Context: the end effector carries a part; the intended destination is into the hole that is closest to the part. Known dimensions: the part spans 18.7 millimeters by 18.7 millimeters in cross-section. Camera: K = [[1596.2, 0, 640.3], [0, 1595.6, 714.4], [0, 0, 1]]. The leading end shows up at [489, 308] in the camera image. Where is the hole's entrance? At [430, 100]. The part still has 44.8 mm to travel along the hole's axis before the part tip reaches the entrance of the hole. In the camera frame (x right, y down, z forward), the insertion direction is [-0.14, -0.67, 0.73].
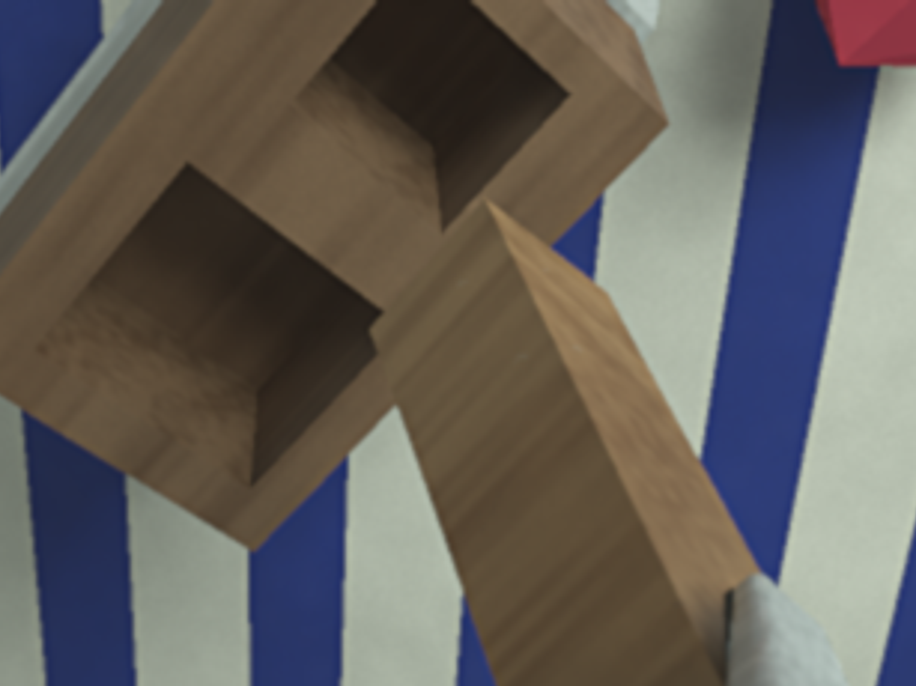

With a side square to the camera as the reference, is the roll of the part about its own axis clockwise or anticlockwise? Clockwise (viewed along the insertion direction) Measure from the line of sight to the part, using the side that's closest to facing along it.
Anticlockwise
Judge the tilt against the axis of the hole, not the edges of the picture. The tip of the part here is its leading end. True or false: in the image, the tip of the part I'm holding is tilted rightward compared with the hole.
False
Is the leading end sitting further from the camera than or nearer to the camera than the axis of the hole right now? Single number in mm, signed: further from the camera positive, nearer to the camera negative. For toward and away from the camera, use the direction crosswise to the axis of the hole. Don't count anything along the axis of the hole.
5
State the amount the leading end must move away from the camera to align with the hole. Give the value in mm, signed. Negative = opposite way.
-5
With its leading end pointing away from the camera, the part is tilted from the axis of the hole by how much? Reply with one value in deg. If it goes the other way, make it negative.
-5
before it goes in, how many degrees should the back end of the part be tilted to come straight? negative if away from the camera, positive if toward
+5°
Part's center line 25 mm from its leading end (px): [551, 444]
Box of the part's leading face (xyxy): [375, 201, 600, 403]
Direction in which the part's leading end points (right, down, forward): [-0.30, -0.70, 0.65]
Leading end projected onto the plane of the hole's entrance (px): [466, 139]
